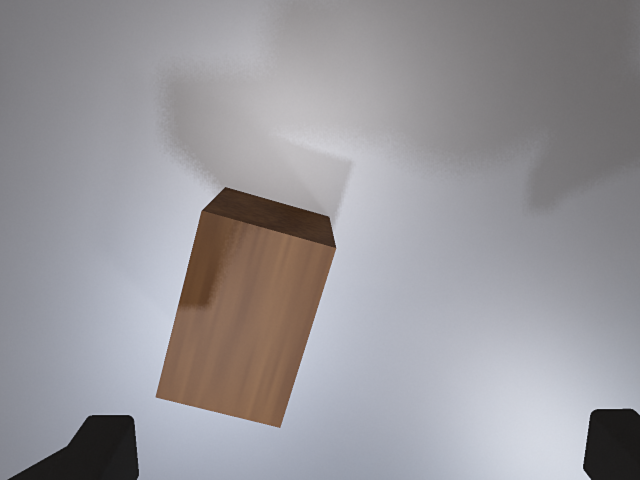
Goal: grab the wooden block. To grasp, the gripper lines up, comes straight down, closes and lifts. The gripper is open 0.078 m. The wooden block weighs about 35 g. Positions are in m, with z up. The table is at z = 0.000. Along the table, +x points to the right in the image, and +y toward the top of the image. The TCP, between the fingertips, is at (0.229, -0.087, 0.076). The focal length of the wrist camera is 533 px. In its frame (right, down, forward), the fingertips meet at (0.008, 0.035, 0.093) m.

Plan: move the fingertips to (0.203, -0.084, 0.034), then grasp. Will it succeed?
Yes.

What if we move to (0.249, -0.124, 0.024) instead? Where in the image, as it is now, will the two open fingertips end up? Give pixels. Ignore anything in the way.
(272, 448) and (545, 445)

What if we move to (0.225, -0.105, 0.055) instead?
(154, 462) and (509, 457)
